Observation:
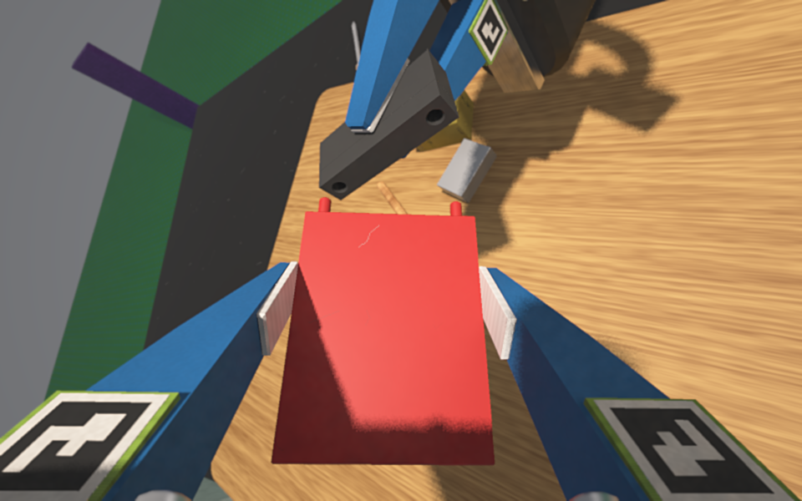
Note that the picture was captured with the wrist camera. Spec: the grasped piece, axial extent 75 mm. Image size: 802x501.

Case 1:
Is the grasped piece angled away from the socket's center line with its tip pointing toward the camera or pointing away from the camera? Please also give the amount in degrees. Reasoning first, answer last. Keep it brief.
If it were straight, the grasped piece would be seen about 51° from end-on
It's seen about 59° from end-on
Its tail end leans 59 - 51 = 8° away from the camera, so its tip points toward the camera
Answer: 8° toward
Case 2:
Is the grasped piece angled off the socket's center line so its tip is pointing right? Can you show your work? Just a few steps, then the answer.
Tip at (391, 201)
50 mm back along its center line: (386, 356)
If it were straight, that would be at (408, 350)
The difference has a component of 22.5 px left
At about 3.73 px/mm, that's 22.5 / 3.73 = 6.0 mm
Its tail end leans asin(6.0 / 50) = 7° that way, so its tip points right
Answer: Yes
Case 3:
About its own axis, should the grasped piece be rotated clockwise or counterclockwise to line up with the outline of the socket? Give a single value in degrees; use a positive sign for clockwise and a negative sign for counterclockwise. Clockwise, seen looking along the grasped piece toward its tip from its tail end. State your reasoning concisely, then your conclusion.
Across its tip, its midline runs from (319, 199) to (461, 203)
Matched to the socket, that would run from (343, 222) to (451, 175)
So it's rolled about 42° clockwise
Answer: -42
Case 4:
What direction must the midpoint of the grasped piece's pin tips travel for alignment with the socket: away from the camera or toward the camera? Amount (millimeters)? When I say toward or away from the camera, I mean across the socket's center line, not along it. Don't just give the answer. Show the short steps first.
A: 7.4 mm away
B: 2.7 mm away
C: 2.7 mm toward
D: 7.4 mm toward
Tip at (391, 201), socket at (383, 155)
Gap along the axis ≈ 13.9 mm
Pushed straight in, it lands at (387, 170)
Its miss has a component of 15.6 px away from the camera
Scale that way ≈ 2.12 px/mm
Offset = 15.6 / 2.12 = 7.4 mm
Answer: D
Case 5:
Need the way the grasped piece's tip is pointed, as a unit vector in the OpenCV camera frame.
[0.01, -0.92, 0.40]
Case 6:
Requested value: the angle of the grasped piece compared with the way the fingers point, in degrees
45
